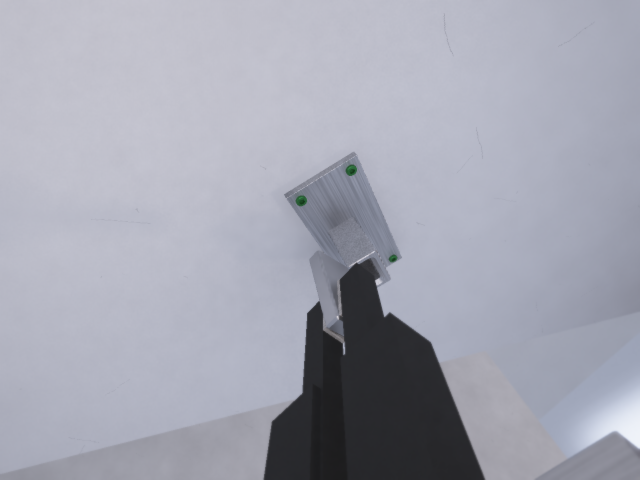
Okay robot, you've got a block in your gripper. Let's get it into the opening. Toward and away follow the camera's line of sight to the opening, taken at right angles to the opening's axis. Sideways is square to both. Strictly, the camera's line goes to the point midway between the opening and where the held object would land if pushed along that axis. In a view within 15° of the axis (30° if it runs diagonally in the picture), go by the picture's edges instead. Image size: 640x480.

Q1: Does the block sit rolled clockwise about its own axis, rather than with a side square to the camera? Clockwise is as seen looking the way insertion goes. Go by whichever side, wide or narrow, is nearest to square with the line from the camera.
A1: No

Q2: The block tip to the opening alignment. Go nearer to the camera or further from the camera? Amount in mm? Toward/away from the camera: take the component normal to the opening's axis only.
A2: Further, 27 mm

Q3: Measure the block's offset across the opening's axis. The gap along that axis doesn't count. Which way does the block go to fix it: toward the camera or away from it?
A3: Away from the camera, 27 mm.

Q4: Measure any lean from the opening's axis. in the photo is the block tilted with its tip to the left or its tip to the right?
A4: right

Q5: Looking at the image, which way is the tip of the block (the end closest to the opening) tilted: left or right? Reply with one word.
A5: right

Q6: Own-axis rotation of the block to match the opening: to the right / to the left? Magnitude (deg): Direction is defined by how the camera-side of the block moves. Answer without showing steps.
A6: Right, 23°

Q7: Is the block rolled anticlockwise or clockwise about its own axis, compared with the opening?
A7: Anticlockwise

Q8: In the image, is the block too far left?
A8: Yes

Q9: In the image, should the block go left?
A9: No

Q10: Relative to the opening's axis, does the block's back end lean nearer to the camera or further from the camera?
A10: Nearer

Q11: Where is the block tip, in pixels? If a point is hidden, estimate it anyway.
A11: [328, 263]

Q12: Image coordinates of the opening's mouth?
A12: [370, 274]

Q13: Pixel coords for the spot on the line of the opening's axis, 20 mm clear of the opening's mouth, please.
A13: [388, 303]

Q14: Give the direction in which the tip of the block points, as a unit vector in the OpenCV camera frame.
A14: [-0.17, -0.53, 0.83]

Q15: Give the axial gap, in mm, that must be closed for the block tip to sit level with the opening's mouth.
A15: 2 mm

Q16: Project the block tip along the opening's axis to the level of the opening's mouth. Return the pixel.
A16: [326, 260]

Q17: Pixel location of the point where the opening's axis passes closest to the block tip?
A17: [372, 277]
